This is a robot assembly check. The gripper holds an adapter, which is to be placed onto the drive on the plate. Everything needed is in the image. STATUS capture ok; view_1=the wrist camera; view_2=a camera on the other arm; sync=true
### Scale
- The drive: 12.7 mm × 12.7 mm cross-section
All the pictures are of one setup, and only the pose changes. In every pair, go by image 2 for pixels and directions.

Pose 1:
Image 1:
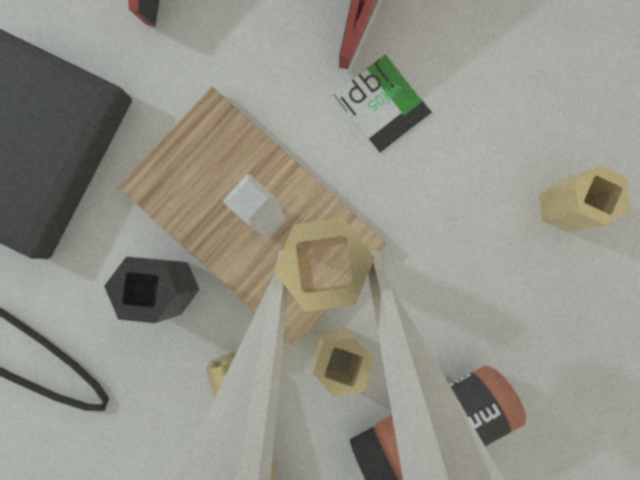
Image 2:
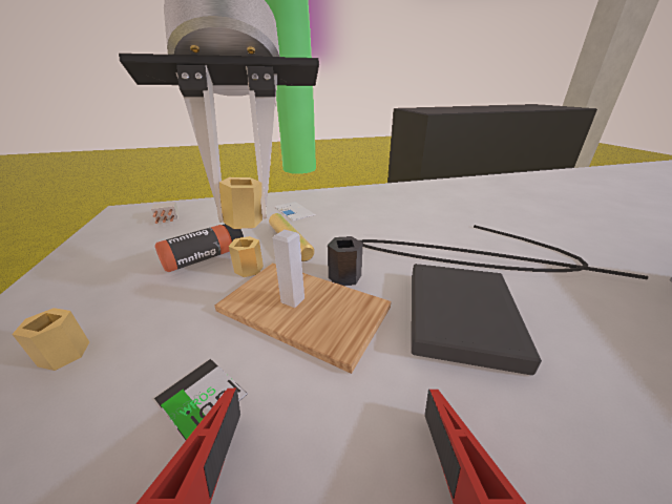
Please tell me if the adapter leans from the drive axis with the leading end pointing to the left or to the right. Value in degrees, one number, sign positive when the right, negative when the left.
-7
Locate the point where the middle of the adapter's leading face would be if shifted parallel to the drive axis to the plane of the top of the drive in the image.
[243, 223]

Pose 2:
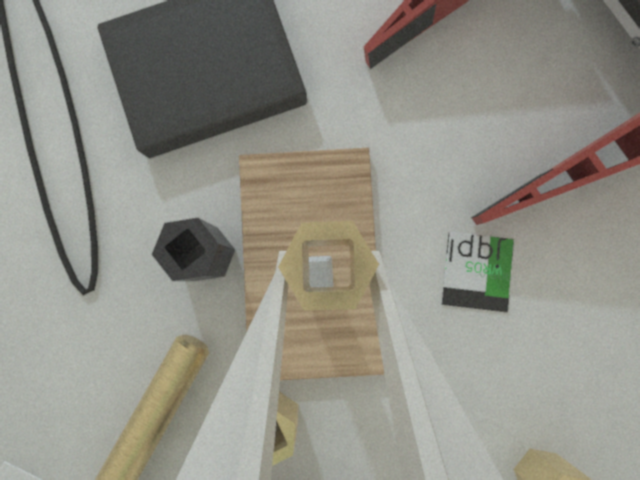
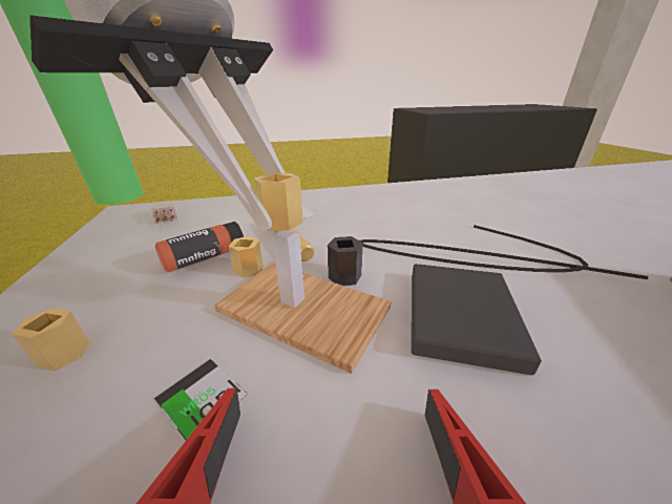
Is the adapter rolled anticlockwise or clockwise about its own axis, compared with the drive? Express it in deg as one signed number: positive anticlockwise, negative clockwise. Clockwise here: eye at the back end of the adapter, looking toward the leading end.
-2
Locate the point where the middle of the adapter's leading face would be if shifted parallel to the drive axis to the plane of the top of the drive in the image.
[283, 237]

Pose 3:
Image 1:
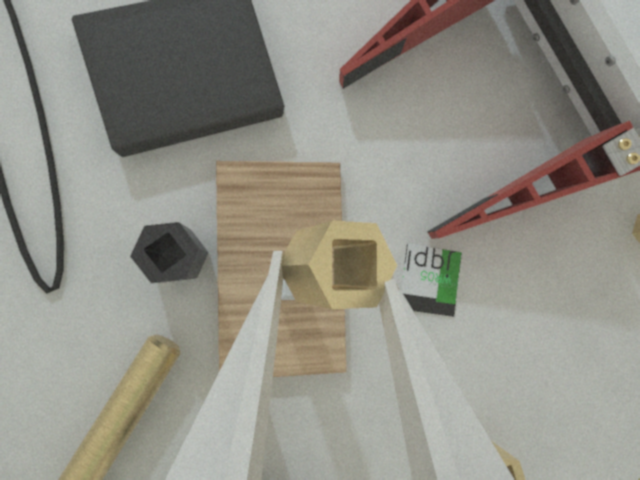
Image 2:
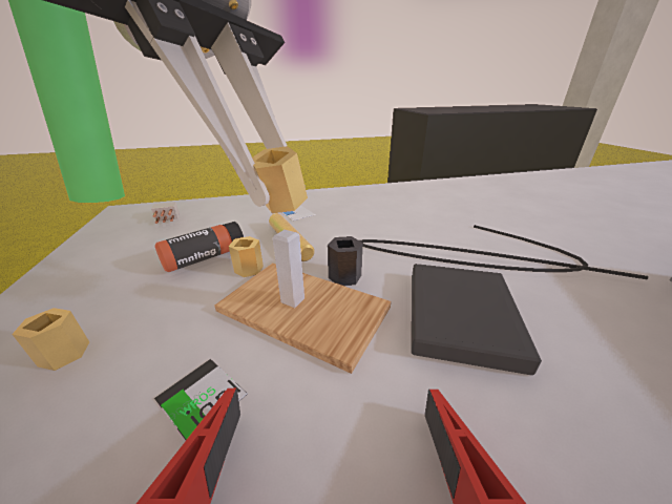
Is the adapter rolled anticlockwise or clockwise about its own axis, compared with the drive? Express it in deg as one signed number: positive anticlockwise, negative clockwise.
-2
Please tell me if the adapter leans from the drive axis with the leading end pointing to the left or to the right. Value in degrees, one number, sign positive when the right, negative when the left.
+10
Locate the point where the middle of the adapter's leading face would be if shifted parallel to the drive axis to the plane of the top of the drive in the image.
[289, 237]

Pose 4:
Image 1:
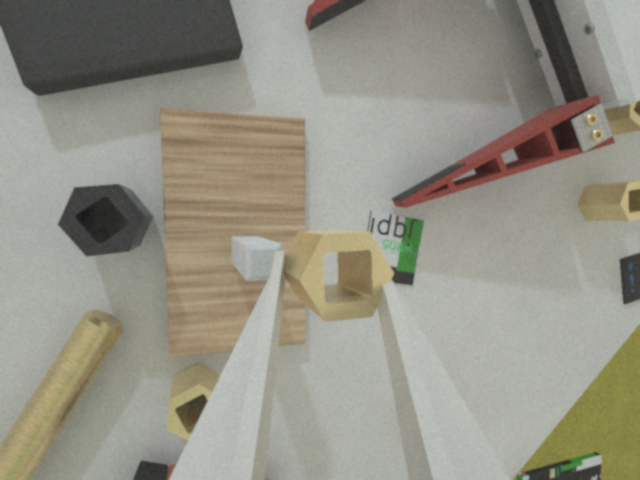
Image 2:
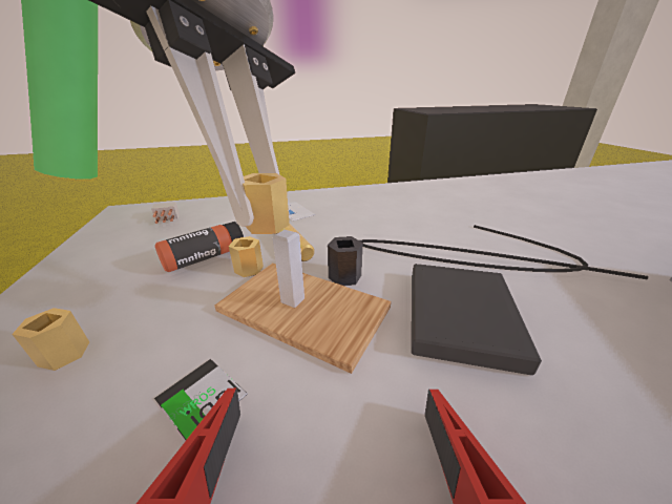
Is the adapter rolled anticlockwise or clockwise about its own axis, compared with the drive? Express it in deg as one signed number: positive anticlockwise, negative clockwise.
+2
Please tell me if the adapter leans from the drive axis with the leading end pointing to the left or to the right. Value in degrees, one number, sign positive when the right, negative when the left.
-1
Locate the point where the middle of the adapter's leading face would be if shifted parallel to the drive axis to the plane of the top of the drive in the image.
[269, 243]

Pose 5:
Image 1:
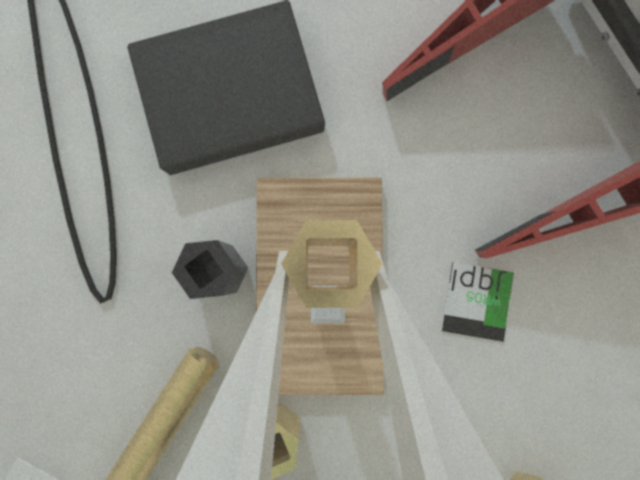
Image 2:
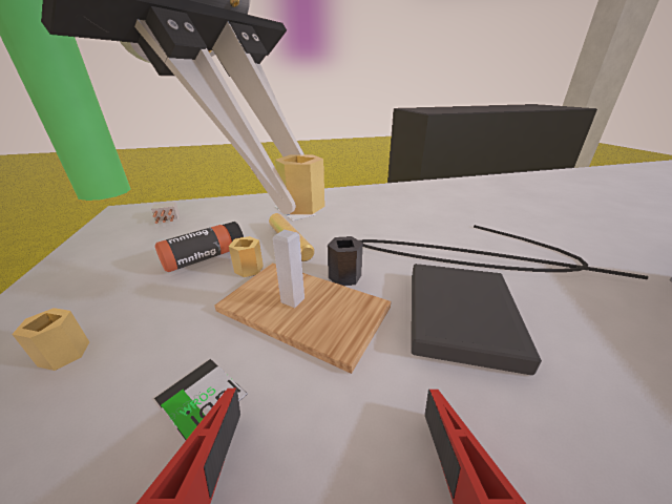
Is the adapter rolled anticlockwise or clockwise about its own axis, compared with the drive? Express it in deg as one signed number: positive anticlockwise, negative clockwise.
0
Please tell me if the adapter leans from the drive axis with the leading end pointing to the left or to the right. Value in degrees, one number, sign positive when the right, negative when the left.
0
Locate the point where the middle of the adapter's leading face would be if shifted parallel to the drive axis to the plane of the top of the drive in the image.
[304, 238]
